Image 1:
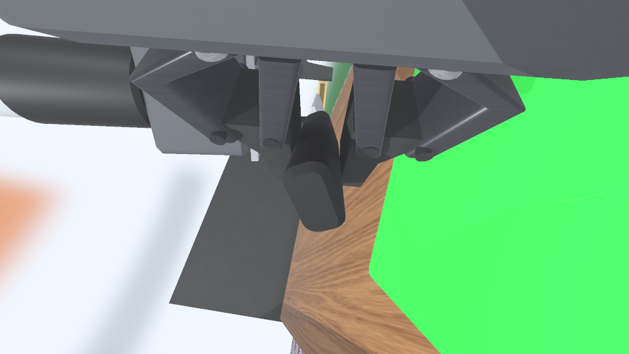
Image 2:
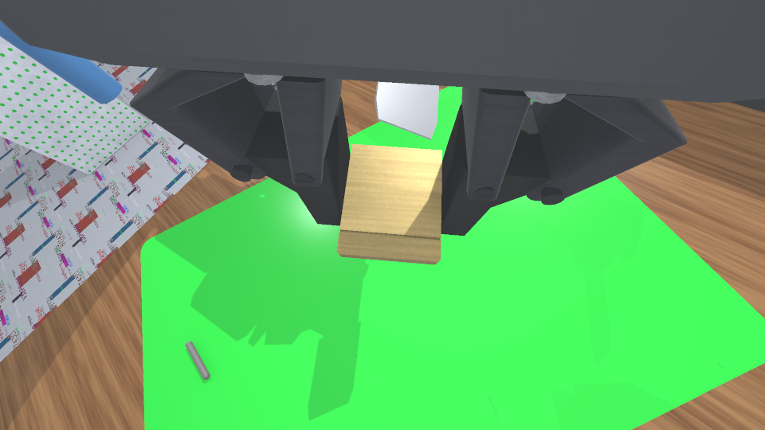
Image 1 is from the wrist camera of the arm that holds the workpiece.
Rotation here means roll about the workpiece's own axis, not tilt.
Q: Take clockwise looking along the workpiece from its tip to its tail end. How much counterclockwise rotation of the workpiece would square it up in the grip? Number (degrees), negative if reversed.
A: 23
